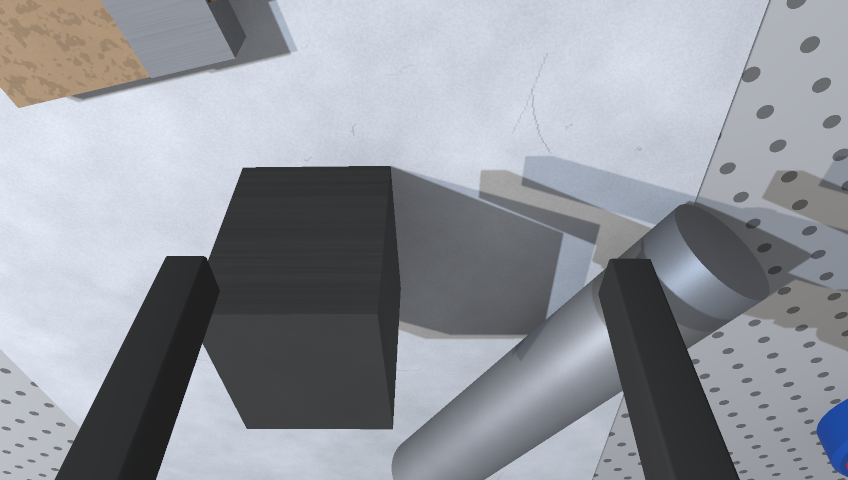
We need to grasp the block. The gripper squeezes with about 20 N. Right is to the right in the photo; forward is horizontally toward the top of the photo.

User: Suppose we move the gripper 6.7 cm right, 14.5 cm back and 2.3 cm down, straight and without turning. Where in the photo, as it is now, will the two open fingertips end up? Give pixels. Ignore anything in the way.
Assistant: (471, 460) and (674, 462)

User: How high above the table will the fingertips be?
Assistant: 5.2 cm

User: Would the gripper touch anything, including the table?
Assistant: Yes.

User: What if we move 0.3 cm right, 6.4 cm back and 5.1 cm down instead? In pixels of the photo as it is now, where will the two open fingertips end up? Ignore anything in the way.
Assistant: (305, 286) and (544, 288)

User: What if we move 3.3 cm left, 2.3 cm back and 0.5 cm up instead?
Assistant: (97, 350) and (449, 353)
